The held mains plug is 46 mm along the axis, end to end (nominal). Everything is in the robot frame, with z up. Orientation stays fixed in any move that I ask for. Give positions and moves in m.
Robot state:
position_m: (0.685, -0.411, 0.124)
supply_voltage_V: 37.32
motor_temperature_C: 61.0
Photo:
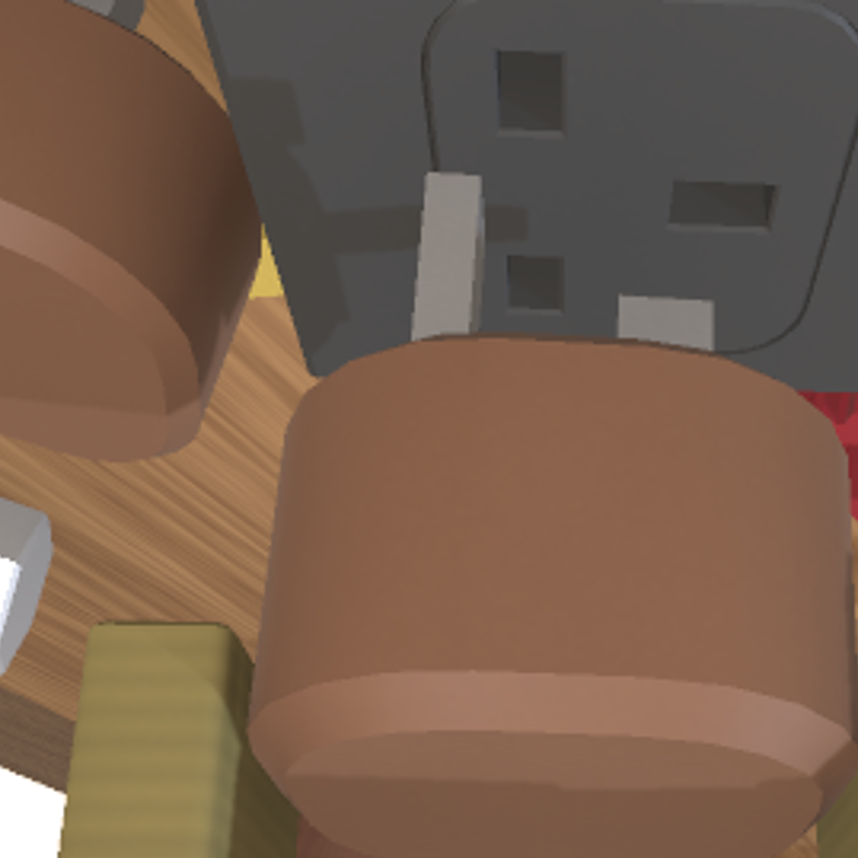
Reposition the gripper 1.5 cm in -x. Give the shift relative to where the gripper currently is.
(-0.015, 0.000, 0.000)
